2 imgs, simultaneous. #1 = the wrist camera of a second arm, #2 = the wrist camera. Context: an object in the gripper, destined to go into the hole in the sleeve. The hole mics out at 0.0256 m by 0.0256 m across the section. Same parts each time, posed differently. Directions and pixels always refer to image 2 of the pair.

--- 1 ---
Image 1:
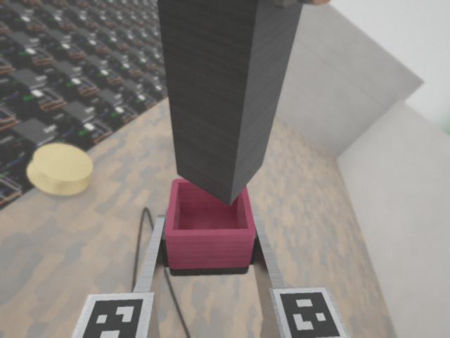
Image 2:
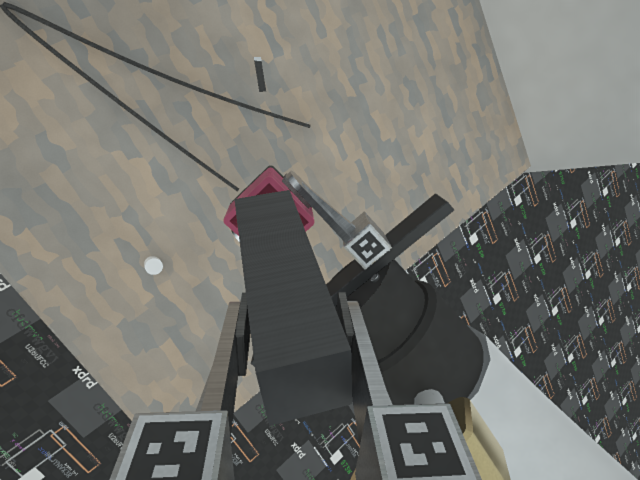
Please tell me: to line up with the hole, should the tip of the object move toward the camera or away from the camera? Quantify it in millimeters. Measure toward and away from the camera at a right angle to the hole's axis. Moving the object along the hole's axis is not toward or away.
6.1 mm away
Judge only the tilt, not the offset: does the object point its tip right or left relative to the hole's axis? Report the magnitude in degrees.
11° left
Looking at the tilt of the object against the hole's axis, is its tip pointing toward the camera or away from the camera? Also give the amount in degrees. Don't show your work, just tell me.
9° toward
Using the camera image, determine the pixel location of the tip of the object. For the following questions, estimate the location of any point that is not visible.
(266, 217)
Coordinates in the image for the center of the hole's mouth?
(269, 221)
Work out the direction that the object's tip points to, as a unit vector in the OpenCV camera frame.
[-0.24, -0.56, 0.79]

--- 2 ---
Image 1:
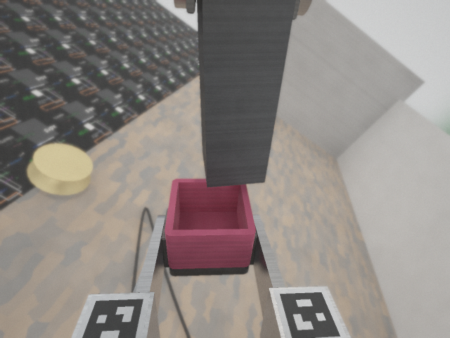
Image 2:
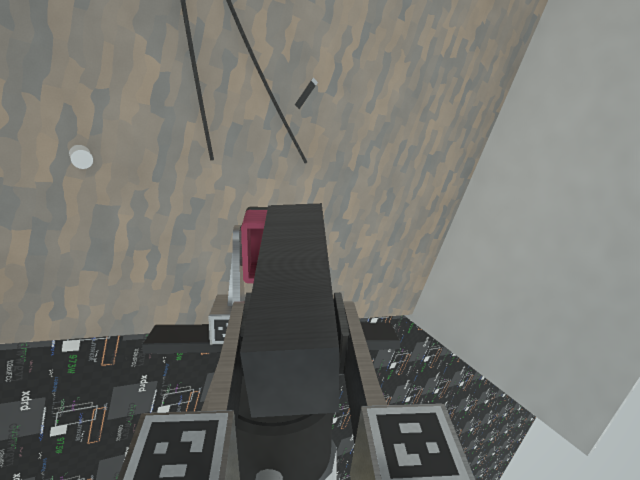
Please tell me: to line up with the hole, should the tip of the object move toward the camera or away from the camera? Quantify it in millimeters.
15.5 mm away
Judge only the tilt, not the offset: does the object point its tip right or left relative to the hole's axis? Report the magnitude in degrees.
2° right
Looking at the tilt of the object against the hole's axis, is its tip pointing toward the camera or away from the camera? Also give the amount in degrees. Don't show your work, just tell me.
5° toward
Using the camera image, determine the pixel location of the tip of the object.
(296, 228)
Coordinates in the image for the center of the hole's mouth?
(275, 254)
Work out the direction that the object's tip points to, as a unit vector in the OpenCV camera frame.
[-0.05, -0.48, 0.87]

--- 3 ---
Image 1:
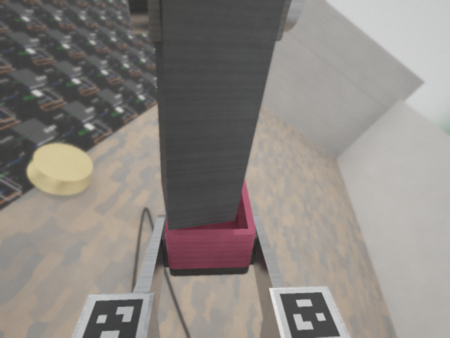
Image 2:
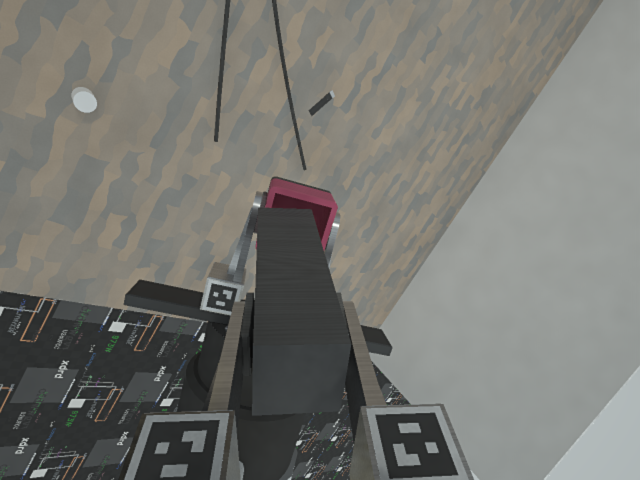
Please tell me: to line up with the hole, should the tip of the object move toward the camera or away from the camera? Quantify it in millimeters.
0.6 mm toward
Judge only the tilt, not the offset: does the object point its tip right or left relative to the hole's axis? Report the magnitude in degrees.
2° left
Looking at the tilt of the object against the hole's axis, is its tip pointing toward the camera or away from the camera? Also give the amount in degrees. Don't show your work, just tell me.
6° toward
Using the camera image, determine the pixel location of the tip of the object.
(283, 232)
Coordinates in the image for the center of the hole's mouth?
(296, 227)
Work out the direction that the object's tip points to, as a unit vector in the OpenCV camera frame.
[-0.13, -0.45, 0.88]

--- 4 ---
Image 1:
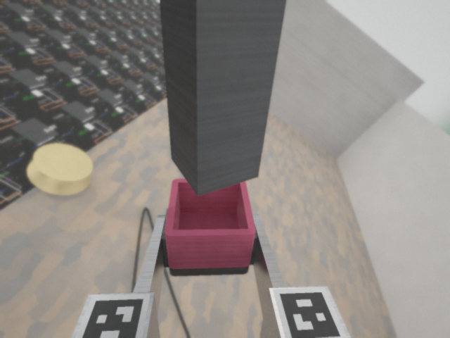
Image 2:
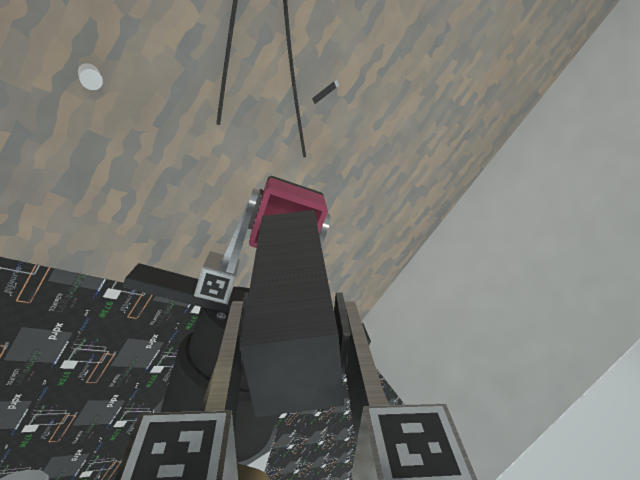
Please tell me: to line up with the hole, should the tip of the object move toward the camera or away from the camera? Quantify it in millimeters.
1.5 mm away
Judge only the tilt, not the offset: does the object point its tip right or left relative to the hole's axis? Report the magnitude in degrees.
0°
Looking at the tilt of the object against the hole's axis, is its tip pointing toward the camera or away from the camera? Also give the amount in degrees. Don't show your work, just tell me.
0°
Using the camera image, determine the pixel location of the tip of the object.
(291, 236)
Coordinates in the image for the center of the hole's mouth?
(288, 227)
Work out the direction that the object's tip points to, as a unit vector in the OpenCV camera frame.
[-0.08, -0.42, 0.90]
